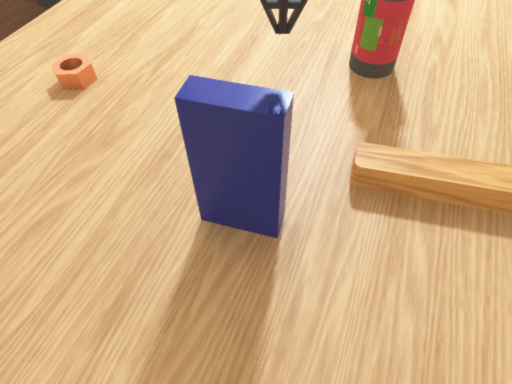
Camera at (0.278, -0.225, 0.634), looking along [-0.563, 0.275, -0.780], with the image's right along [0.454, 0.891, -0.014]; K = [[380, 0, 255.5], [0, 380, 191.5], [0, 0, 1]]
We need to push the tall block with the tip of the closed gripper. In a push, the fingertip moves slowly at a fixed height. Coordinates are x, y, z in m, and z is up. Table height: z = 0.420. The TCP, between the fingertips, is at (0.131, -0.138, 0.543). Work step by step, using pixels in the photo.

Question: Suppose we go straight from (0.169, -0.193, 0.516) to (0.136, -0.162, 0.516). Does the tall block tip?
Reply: Center of mass: (239, 167)
Path: (212, 161) to (244, 98)
The push is 0.096 m up, and the edge of the base is 0.010 m past the center of mass.
Tipping takes table friction over about 0.1, and most tables have more.
Answer: Yes.
